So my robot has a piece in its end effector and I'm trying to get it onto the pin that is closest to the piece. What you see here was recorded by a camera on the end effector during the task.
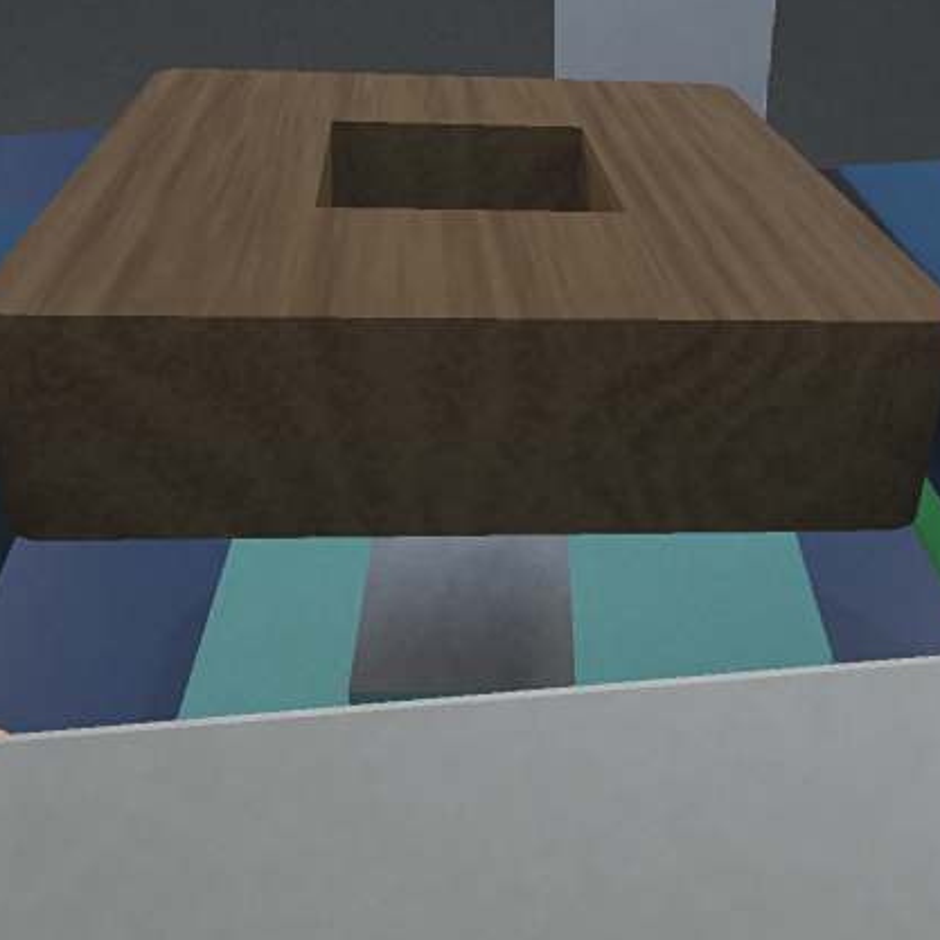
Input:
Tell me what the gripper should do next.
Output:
Tilt the piece's back end 5 degrees left and 7 degrees to the near side, pivoting on its lower end. Roll it 5 degrees clockwise, as seen from its back end. Shift the piece 0.5 mm left. Then slide it straight on.

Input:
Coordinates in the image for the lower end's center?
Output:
(458, 331)

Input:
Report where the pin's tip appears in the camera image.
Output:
(466, 605)

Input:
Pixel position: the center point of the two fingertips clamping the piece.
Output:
(461, 266)

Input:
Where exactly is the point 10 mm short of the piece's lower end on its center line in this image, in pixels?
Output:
(462, 216)

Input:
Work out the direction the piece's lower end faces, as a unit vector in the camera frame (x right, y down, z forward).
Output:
[-0.05, 0.93, 0.37]

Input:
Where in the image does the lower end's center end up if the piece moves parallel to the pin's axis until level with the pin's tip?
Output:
(472, 606)

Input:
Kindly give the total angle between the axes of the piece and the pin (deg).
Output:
8 degrees
